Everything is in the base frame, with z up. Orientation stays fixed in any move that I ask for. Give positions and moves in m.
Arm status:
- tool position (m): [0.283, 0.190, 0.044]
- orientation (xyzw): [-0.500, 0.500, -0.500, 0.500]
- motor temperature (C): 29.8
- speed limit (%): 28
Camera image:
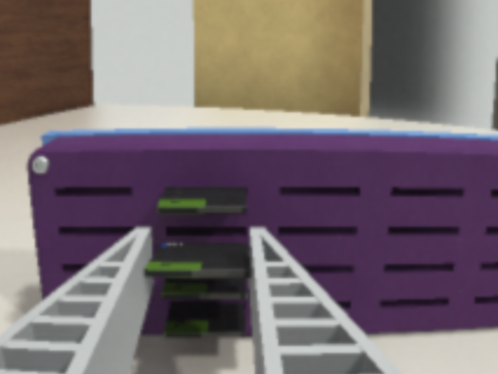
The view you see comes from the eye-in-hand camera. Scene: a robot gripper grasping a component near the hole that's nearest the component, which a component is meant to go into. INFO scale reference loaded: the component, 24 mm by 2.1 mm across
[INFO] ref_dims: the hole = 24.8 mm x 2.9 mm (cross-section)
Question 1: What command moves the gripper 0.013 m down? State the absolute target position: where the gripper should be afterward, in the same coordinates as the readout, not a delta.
[0.283, 0.190, 0.031]
